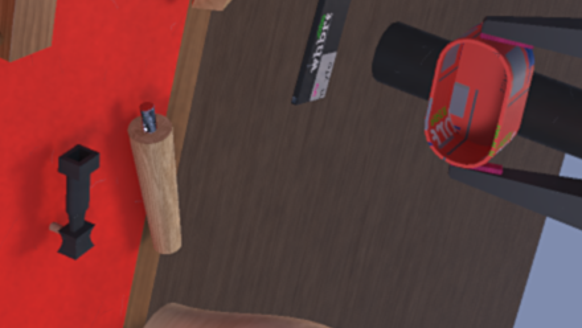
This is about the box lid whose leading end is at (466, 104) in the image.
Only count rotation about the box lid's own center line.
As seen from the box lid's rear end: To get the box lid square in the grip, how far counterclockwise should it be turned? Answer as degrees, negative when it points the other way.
0
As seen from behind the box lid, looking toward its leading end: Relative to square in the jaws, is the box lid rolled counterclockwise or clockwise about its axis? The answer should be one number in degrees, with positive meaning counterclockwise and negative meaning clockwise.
0
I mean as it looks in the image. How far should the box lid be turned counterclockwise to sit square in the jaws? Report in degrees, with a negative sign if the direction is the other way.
0
